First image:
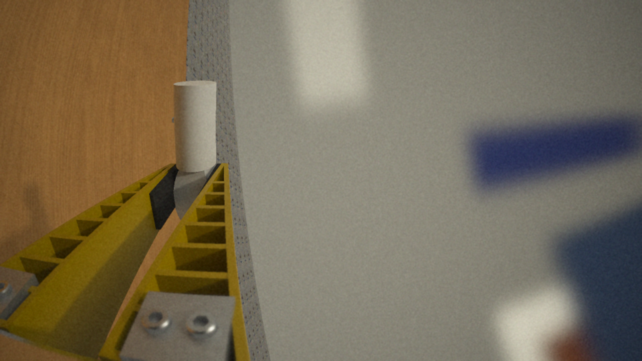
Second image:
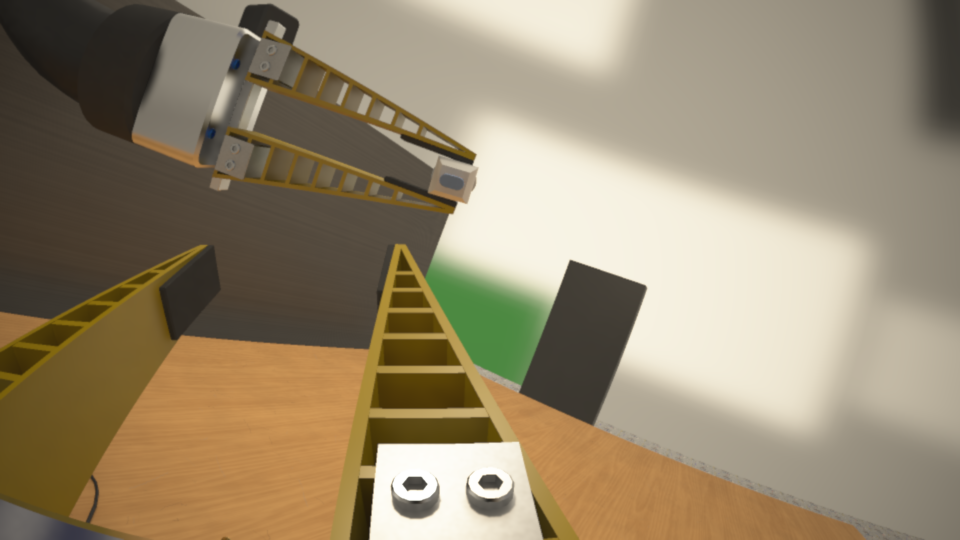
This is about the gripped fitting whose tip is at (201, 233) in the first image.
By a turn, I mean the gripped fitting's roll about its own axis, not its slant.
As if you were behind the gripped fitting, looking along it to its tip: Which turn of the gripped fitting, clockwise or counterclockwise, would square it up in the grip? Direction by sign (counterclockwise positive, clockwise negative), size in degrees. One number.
4
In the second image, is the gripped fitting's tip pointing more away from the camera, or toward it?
Toward
